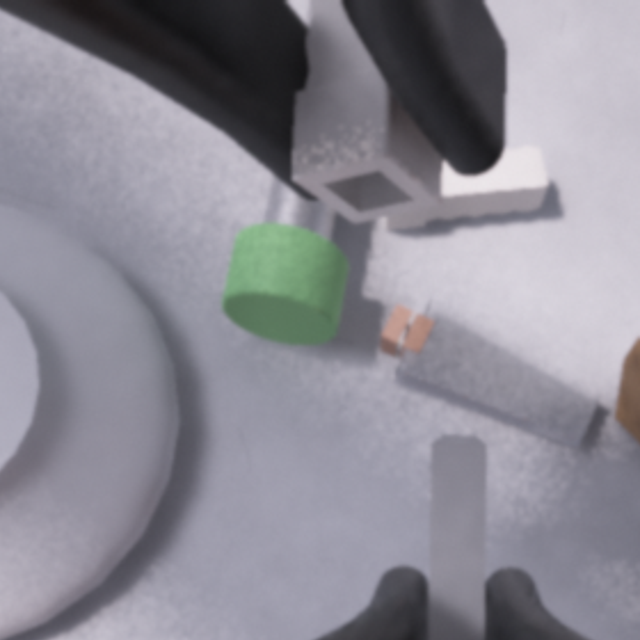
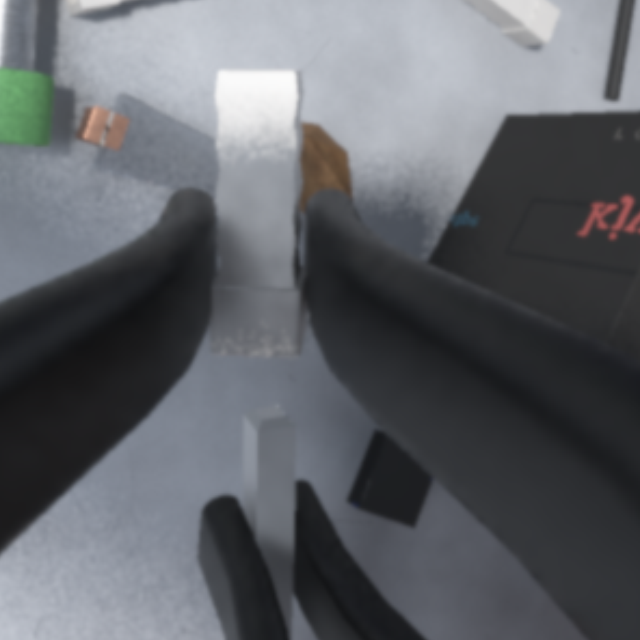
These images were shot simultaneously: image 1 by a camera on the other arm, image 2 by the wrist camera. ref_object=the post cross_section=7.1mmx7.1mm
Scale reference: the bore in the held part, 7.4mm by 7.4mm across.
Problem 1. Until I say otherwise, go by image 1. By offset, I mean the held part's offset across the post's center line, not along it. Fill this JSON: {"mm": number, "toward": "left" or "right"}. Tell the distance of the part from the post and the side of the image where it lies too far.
{"mm": 11.3, "toward": "left"}
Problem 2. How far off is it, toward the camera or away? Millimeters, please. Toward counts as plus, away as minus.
+21.8 mm
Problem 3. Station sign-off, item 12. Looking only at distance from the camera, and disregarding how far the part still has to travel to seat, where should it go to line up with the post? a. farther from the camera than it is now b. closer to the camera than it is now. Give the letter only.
a
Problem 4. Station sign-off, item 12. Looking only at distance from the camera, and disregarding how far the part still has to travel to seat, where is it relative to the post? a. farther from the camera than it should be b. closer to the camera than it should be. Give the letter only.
b
